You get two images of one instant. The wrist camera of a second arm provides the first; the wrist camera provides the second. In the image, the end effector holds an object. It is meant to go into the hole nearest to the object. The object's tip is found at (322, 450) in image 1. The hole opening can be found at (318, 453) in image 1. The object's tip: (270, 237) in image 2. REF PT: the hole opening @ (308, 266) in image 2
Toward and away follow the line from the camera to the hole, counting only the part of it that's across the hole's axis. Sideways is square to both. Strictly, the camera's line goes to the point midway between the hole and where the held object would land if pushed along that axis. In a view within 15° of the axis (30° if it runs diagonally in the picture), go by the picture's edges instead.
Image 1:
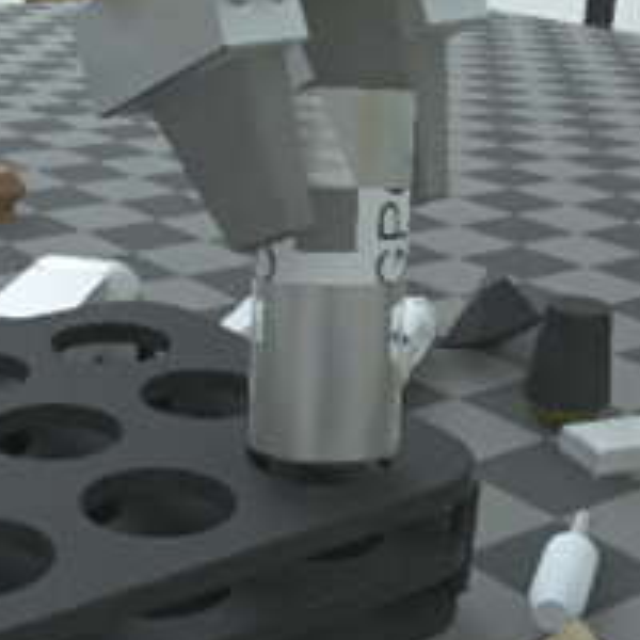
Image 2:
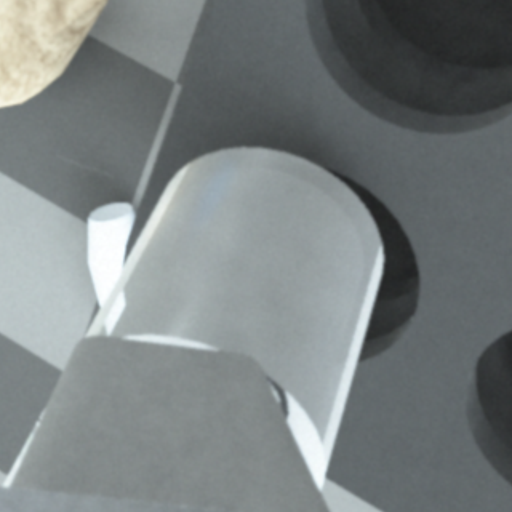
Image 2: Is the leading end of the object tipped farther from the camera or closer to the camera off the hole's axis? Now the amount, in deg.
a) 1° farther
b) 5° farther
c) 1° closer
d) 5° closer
d
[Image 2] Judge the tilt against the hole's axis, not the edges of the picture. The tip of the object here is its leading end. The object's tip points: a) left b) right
a
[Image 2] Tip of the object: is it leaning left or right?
Left.
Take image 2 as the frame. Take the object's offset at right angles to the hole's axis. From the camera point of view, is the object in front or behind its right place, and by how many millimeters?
In front, 2.4 mm
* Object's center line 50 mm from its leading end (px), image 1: (333, 153)
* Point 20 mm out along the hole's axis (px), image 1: (325, 348)
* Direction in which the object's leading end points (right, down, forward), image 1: [-0.02, 0.97, 0.26]
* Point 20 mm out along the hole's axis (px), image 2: (238, 362)
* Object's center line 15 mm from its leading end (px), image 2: (233, 329)
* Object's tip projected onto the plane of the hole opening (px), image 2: (281, 224)
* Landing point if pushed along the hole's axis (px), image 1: (321, 467)
